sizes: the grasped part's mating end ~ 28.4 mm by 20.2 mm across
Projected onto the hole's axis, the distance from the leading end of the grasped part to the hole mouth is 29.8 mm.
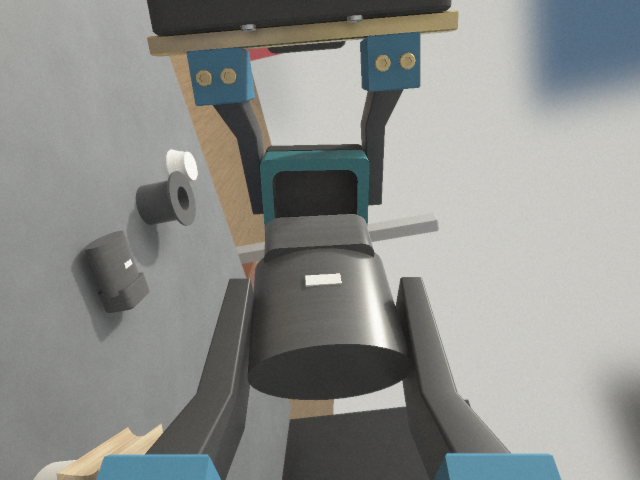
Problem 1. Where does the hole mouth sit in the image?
[315, 200]
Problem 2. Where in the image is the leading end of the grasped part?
[316, 243]
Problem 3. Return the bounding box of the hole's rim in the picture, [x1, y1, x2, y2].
[271, 169, 358, 228]
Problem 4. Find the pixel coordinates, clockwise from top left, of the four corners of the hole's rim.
[271, 171], [358, 169], [356, 226], [275, 228]
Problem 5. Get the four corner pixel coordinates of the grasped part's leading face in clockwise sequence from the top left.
[267, 218], [363, 213], [360, 265], [272, 271]
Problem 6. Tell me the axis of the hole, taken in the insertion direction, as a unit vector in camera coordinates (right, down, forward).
[-0.01, -0.41, 0.91]
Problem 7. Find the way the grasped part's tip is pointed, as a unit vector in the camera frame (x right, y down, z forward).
[-0.07, -0.59, 0.80]
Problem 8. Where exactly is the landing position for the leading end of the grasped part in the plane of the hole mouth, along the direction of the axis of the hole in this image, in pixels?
[315, 207]
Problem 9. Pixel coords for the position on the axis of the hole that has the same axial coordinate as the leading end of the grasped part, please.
[316, 234]
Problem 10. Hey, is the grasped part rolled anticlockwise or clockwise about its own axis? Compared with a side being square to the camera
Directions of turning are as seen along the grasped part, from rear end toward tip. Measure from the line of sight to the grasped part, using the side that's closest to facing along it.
Clockwise
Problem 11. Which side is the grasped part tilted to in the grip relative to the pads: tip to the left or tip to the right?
Left
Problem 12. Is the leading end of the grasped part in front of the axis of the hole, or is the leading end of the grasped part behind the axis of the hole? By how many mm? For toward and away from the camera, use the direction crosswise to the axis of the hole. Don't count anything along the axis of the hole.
Behind, 2.9 mm
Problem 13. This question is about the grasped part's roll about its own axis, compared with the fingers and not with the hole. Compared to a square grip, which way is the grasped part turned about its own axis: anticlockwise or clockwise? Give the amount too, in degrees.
0 degrees
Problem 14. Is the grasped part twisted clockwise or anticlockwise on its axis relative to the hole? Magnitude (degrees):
0 degrees
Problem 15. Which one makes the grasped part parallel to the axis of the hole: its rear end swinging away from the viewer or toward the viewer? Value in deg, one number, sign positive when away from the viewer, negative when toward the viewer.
-12
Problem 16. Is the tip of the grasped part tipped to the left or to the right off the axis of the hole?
Left
